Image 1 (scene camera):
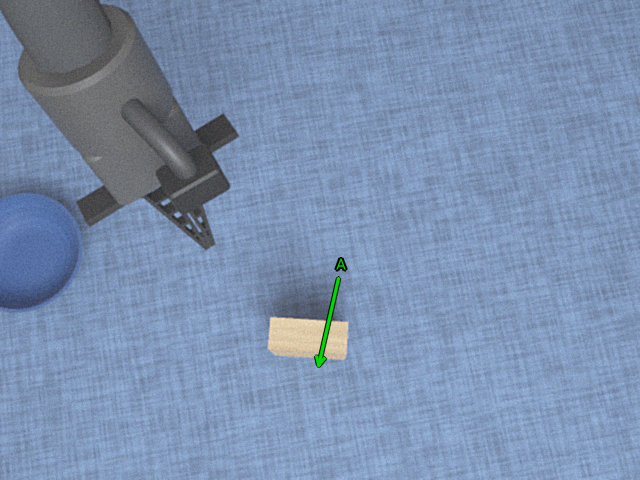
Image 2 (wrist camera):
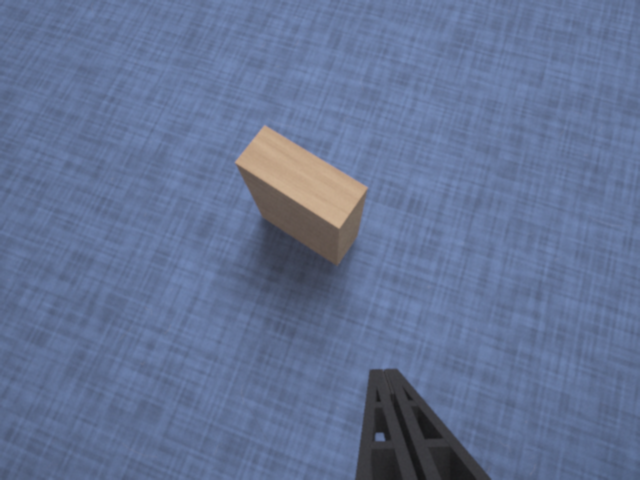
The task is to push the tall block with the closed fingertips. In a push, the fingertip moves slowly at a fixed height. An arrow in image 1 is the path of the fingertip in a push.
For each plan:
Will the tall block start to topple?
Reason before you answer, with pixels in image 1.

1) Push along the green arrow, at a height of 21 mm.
Center of mass: [309, 339]
Path: [338, 278] to [318, 365]
The push is 21 mm up, and the edge of the base is 15 mm past the center of mass.
Tipping takes table friction over about 0.7, and most tables have less.
Answer: No.
